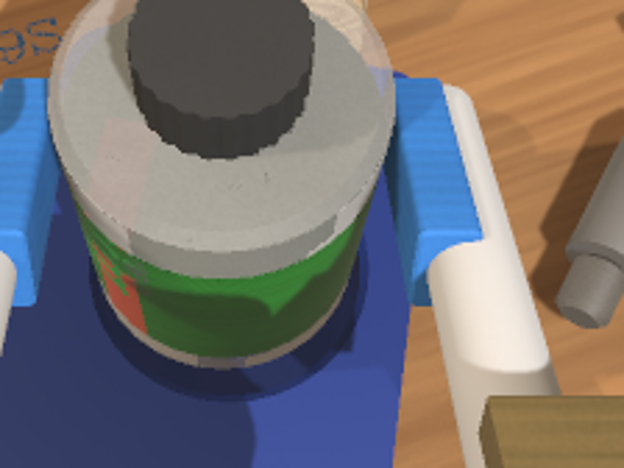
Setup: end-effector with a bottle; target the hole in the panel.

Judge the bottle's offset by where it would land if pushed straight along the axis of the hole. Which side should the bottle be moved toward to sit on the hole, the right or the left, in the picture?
right
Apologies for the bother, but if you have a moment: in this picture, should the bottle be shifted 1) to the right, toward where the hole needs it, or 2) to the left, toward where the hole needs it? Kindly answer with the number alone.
1
